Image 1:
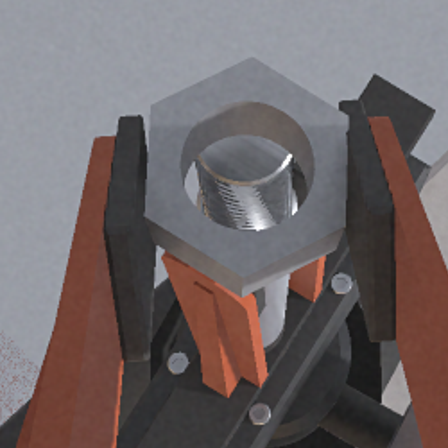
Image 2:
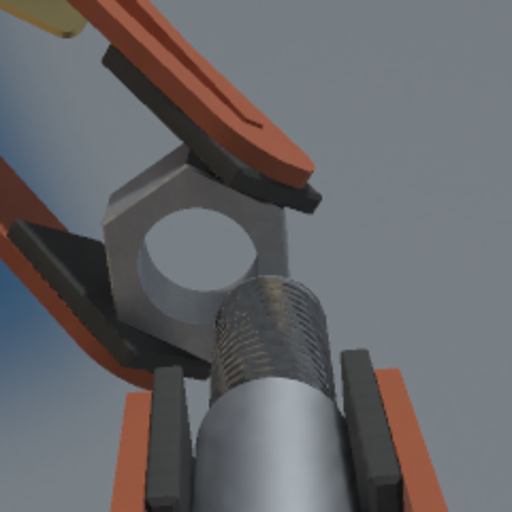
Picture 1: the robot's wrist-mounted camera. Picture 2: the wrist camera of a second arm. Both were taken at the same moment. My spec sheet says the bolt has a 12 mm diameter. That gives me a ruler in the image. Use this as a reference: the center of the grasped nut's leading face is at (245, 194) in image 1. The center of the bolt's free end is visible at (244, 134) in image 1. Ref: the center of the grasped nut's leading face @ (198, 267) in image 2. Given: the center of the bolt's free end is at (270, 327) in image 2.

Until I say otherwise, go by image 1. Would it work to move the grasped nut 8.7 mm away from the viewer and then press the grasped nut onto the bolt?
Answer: Yes. It's already straight, so go ahead.
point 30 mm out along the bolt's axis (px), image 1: (240, 24)
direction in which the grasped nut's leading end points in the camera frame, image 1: [-0.08, 0.17, 0.98]
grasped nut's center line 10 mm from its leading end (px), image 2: (202, 236)
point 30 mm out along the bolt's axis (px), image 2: (267, 239)
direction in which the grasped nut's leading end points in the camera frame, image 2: [0.02, 0.53, -0.85]
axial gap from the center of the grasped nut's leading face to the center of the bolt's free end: 6.7 mm
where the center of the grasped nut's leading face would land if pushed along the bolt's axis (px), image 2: (196, 288)
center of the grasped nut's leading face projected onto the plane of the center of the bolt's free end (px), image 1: (246, 210)
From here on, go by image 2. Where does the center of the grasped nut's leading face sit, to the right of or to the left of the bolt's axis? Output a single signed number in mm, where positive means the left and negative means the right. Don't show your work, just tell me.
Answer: 7.8
